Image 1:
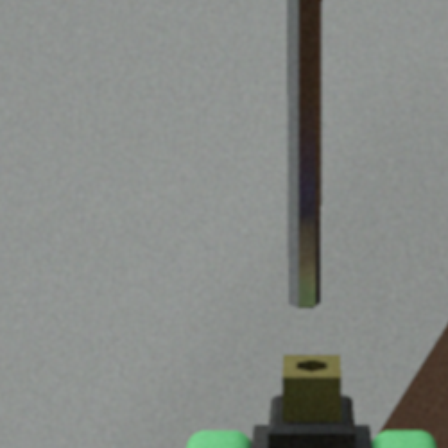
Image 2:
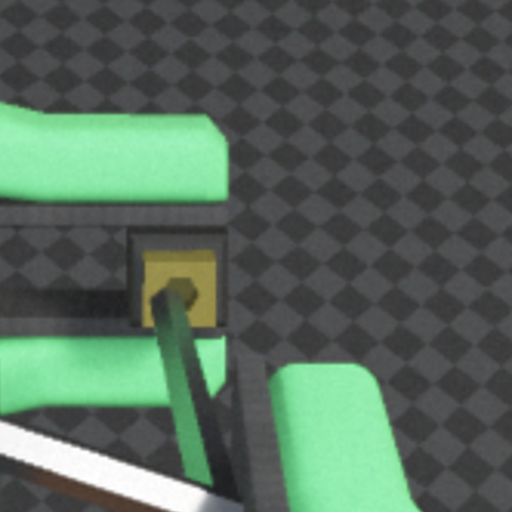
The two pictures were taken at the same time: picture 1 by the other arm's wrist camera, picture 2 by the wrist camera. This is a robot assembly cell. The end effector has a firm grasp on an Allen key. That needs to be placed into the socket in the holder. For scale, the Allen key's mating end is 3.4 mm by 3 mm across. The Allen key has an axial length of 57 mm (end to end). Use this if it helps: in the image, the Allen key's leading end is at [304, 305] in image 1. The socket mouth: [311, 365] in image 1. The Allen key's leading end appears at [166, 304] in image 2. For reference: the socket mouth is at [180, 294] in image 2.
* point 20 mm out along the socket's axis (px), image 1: [311, 179]
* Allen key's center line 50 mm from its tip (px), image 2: [211, 489]
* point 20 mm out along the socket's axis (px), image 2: [188, 349]
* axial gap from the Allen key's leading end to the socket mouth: 0.0072 m
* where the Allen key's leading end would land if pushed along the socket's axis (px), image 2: [164, 286]
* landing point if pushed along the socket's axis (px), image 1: [304, 370]

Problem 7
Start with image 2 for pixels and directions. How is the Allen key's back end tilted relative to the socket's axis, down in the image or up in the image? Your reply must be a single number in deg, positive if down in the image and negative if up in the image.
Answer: 0

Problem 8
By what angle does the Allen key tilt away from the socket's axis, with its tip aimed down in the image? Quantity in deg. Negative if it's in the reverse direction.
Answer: 0

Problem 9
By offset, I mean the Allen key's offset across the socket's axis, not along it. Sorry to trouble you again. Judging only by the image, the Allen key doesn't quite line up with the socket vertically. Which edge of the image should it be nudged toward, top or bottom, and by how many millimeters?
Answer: Bottom, 0.7 mm

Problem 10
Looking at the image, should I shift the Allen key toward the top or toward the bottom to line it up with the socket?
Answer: Shift it toward the bottom of the image.

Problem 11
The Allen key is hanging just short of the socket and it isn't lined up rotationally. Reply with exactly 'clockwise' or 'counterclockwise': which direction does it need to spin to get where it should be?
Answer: counterclockwise

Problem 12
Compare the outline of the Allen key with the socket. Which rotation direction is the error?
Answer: Clockwise

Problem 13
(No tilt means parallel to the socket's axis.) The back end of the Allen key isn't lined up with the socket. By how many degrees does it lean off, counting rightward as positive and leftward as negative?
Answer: +2°

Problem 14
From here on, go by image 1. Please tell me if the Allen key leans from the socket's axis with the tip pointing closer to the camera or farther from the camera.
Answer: closer

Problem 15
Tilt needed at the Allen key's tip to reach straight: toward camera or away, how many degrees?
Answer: Away, 2°

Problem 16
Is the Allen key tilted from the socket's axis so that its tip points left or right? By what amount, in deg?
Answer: 0 degrees
